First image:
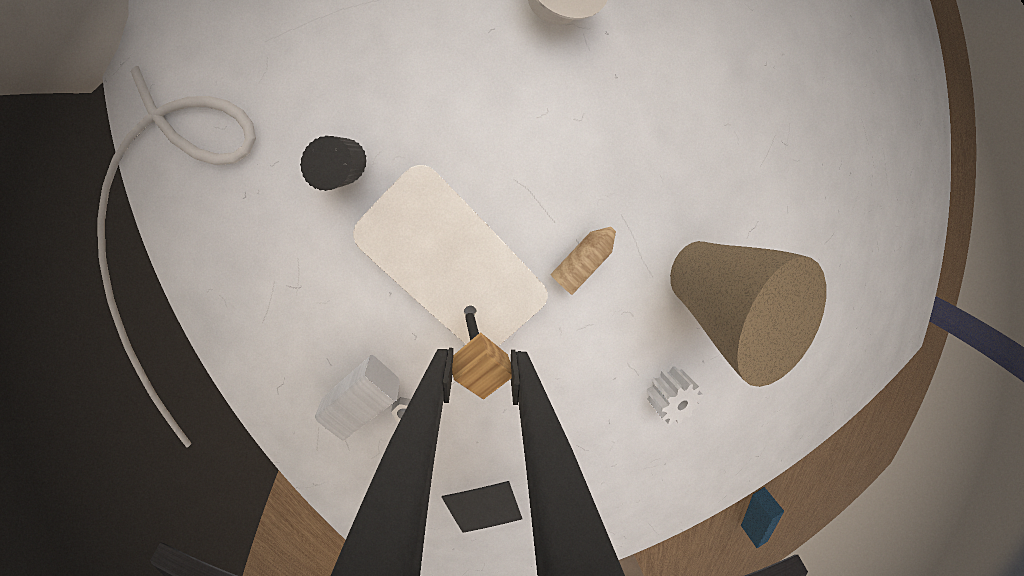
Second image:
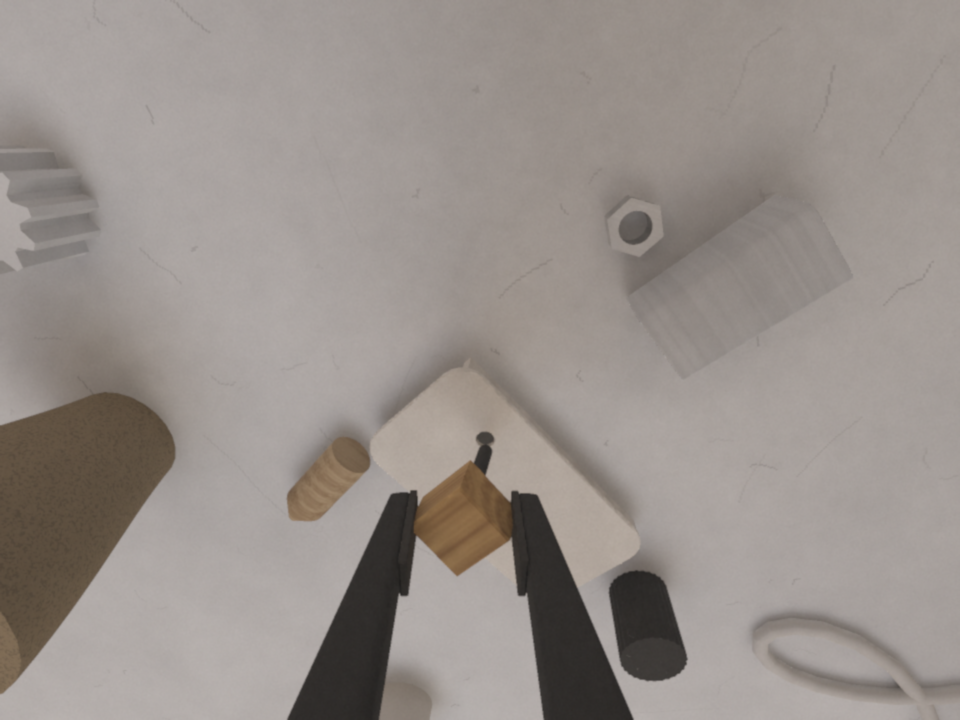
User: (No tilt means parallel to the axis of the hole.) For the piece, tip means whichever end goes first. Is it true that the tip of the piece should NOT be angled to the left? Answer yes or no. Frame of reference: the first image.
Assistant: yes
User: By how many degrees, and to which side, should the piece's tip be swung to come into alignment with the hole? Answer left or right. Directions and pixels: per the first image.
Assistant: 2 degrees, right
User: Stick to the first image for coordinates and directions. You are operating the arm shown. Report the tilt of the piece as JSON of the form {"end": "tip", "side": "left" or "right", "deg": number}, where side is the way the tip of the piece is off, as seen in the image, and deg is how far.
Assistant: {"end": "tip", "side": "left", "deg": 2}
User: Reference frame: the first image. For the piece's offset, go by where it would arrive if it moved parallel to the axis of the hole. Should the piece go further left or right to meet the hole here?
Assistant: right
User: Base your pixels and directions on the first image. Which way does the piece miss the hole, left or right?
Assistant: left
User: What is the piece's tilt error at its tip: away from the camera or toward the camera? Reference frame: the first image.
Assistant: The tip is off by 8° toward the camera.
